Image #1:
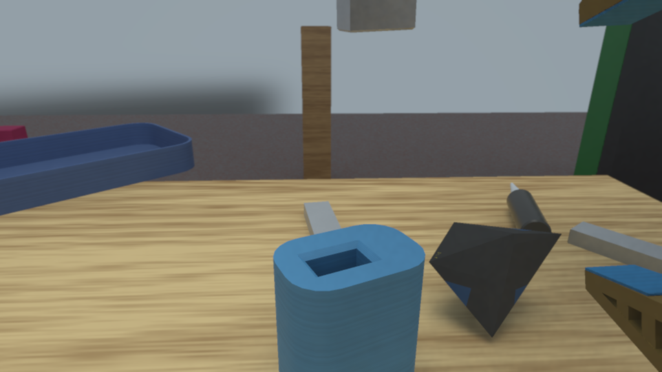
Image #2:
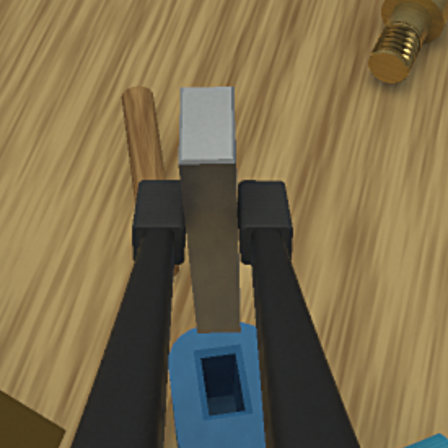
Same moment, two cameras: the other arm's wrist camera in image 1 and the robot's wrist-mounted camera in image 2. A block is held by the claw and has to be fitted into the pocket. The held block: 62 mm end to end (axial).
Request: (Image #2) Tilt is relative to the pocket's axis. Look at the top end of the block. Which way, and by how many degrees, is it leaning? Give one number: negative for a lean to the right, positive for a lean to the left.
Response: +2°

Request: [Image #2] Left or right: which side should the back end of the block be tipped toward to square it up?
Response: Right

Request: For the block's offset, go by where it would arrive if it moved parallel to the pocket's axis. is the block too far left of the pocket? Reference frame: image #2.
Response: yes

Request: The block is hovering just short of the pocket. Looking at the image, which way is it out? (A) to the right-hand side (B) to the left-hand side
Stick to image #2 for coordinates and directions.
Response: B

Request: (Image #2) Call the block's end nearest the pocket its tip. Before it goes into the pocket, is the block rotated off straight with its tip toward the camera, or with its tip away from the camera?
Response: It's rotated with its tip toward the camera.

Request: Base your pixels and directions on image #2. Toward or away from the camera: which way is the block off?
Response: Toward the camera

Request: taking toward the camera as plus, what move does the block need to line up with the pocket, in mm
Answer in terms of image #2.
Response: -9 mm

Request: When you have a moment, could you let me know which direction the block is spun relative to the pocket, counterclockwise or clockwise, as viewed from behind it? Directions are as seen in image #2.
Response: Clockwise
